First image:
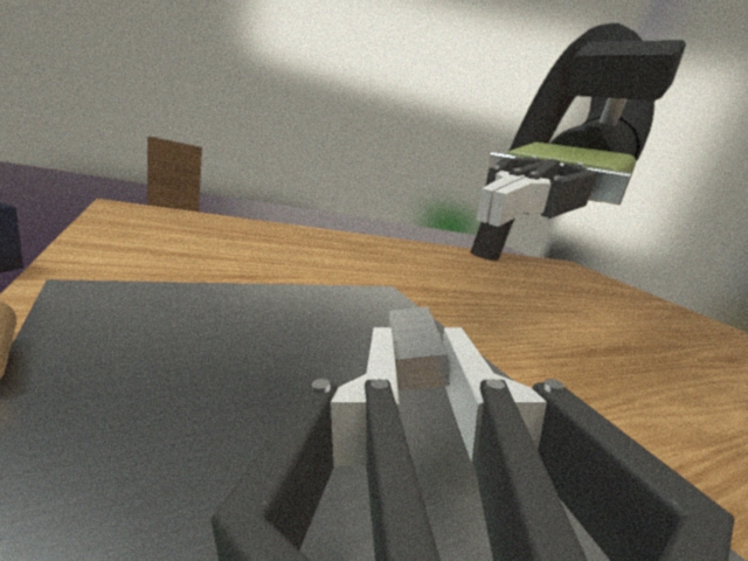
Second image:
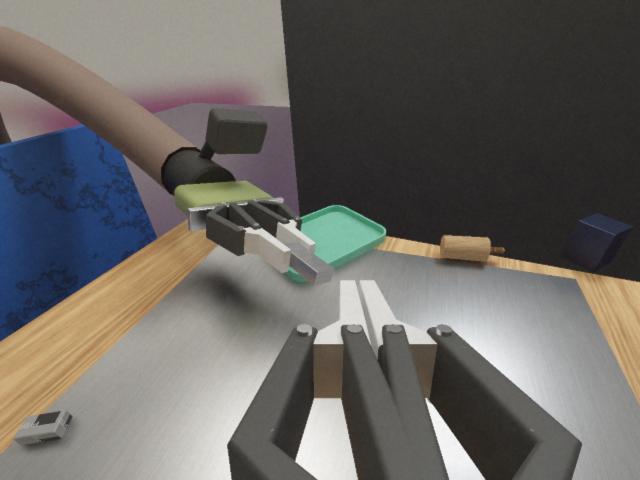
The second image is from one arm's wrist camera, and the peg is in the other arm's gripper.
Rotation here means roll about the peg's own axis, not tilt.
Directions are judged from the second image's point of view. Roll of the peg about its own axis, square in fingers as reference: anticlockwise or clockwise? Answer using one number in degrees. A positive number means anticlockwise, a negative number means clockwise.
-6

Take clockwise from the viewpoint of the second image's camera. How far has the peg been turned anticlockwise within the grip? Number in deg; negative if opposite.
-6

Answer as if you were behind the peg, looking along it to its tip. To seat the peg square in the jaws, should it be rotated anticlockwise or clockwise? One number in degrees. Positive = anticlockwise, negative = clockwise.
-6
